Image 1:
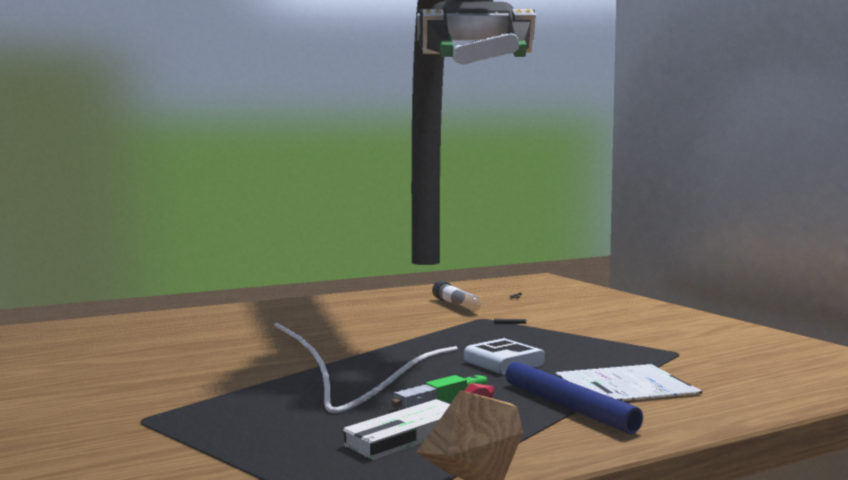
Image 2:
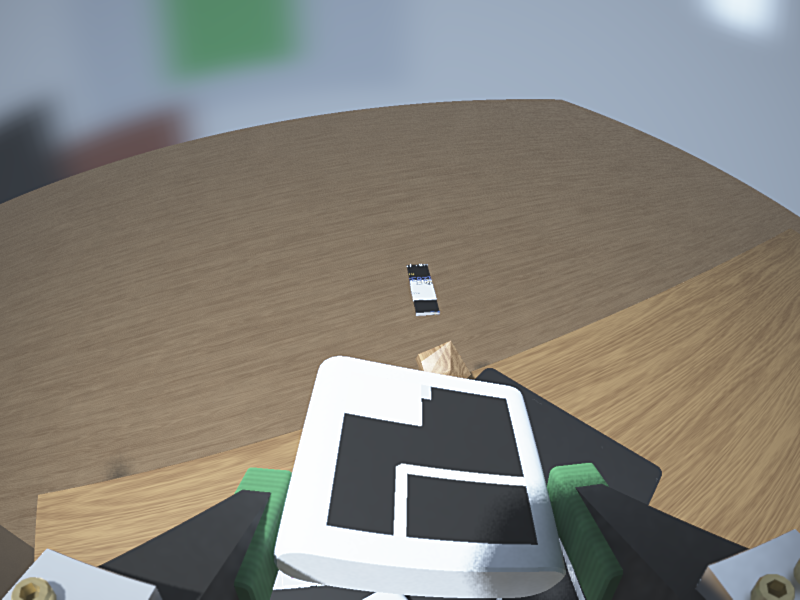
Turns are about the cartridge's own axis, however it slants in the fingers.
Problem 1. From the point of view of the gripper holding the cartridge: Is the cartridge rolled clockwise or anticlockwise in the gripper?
clockwise

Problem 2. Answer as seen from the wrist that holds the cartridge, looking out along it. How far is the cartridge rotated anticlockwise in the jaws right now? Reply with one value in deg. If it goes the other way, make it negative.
-12.8

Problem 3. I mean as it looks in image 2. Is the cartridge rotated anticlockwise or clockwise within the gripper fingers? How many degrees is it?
clockwise, 12.8°
